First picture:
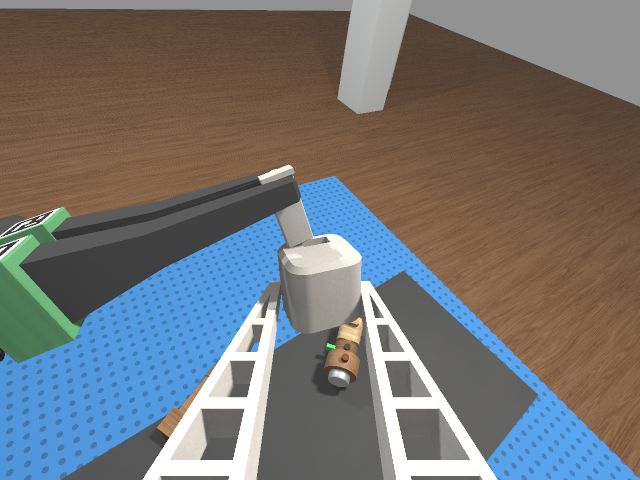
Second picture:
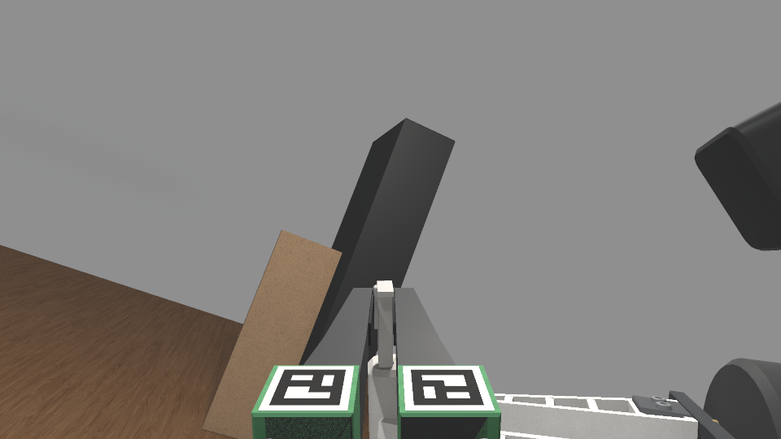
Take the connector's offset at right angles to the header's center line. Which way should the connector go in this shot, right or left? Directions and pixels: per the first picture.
It should go right.

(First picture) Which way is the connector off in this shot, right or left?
It's off to the left.

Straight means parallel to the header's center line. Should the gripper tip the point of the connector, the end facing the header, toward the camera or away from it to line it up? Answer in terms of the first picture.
Toward the camera

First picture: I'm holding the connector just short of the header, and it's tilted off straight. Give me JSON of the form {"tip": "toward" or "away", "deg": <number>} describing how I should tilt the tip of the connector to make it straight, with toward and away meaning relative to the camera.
{"tip": "toward", "deg": 5}

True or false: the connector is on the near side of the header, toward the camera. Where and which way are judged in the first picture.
True

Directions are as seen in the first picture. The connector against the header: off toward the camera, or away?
toward the camera

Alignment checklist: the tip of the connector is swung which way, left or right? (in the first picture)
right
